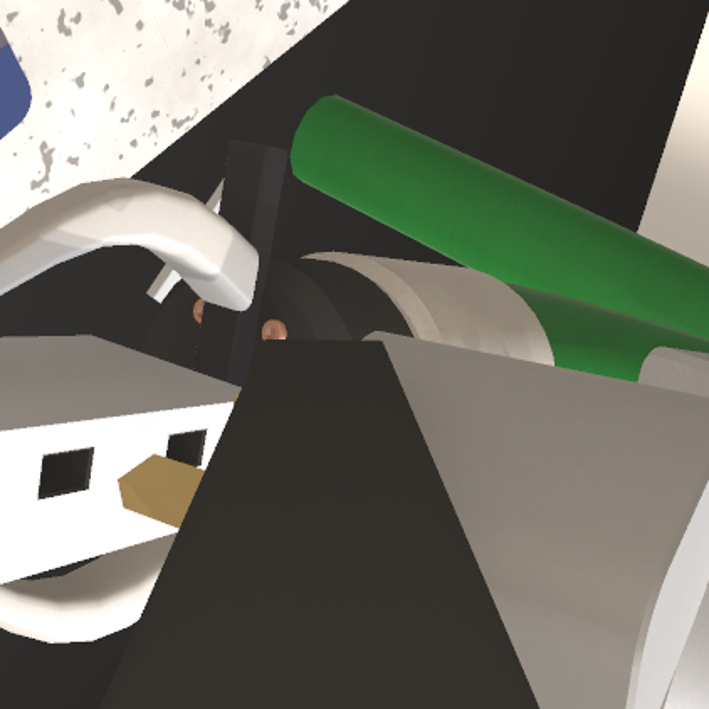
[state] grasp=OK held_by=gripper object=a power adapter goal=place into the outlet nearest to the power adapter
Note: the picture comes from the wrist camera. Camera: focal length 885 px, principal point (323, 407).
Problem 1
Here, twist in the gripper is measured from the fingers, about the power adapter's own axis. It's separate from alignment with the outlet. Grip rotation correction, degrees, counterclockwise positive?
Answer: -2°
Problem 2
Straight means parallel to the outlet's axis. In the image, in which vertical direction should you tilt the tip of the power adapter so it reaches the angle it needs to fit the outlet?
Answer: Up
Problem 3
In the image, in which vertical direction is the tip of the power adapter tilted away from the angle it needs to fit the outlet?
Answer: Down
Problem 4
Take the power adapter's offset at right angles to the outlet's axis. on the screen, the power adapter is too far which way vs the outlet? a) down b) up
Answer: b
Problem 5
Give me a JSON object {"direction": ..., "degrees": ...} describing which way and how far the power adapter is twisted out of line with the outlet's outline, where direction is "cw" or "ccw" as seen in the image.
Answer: {"direction": "ccw", "degrees": 21}
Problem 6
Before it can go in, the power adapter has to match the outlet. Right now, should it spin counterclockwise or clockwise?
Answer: clockwise
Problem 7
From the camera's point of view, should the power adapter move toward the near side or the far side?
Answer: Toward the far side.
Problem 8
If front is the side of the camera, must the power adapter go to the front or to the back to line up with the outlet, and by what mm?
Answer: To the back, 2 mm.
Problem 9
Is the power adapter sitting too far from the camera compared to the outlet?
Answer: No
